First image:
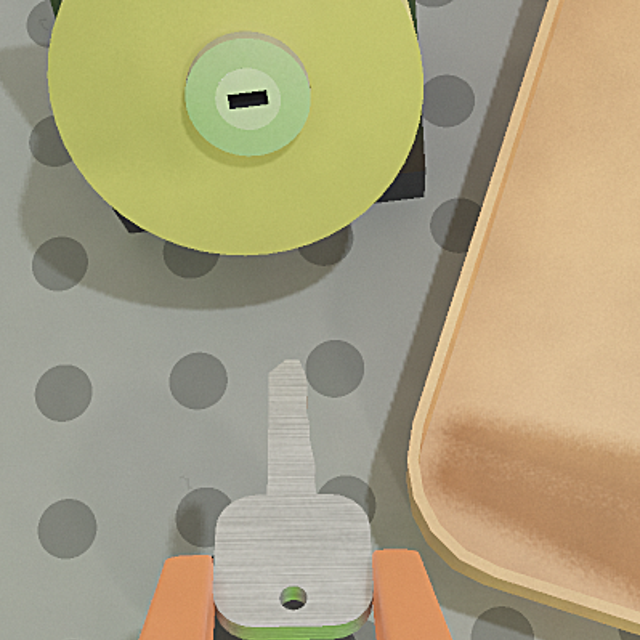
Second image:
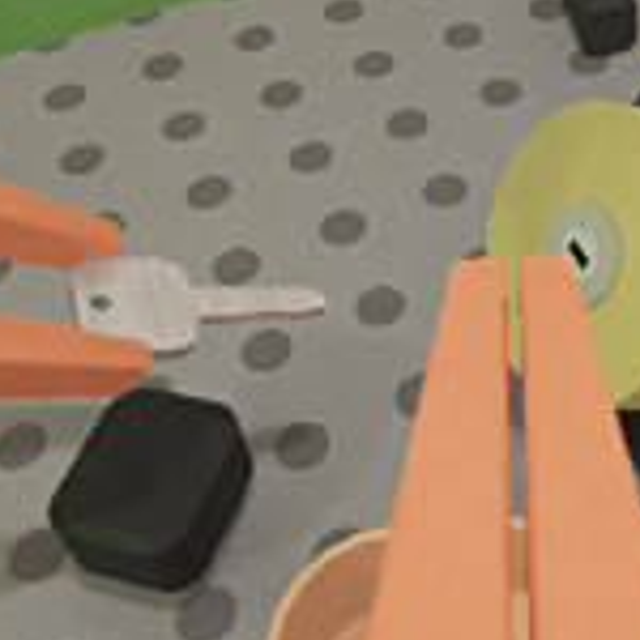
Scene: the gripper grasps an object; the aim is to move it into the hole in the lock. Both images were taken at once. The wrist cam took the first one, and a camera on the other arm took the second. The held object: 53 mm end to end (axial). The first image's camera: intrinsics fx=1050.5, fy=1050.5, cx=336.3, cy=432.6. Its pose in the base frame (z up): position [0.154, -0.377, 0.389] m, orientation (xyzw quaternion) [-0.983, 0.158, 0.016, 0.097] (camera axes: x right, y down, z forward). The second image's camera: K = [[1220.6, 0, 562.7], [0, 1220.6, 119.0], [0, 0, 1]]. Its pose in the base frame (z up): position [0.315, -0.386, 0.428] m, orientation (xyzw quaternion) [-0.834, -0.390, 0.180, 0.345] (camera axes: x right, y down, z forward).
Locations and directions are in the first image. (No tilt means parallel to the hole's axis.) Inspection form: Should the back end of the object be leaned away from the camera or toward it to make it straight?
The back end should be leaned 6° toward the camera.

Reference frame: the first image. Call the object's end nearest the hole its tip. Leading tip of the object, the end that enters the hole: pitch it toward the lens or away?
Away

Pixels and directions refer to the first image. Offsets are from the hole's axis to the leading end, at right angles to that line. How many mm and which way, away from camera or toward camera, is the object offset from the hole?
14.5 mm away from the camera.

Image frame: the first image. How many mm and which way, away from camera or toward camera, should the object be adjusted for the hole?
14.5 mm toward the camera.

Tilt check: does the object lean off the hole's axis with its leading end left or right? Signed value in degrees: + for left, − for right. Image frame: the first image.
-1

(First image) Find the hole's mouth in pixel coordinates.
(248, 99)

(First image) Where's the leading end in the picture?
(292, 365)

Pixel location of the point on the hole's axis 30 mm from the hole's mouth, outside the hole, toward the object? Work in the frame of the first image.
(246, 172)

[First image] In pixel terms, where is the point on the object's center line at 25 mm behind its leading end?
(292, 478)

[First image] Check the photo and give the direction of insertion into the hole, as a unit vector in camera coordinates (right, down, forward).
[-0.05, -0.69, 0.72]

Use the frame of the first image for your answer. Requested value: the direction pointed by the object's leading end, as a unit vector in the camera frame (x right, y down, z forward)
[-0.03, -0.76, 0.65]

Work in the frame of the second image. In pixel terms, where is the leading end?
(322, 305)

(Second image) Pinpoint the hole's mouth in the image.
(578, 254)

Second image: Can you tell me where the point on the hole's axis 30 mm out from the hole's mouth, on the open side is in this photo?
(486, 246)

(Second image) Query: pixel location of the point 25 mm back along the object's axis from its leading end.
(212, 307)

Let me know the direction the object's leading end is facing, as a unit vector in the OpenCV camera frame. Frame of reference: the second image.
[0.80, 0.08, 0.59]

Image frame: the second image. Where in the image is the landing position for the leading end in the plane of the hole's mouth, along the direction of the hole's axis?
(559, 314)

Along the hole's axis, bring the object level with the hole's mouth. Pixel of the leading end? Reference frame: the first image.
(286, 161)

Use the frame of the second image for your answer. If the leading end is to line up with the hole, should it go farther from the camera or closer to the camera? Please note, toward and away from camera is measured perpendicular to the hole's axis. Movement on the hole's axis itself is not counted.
Closer
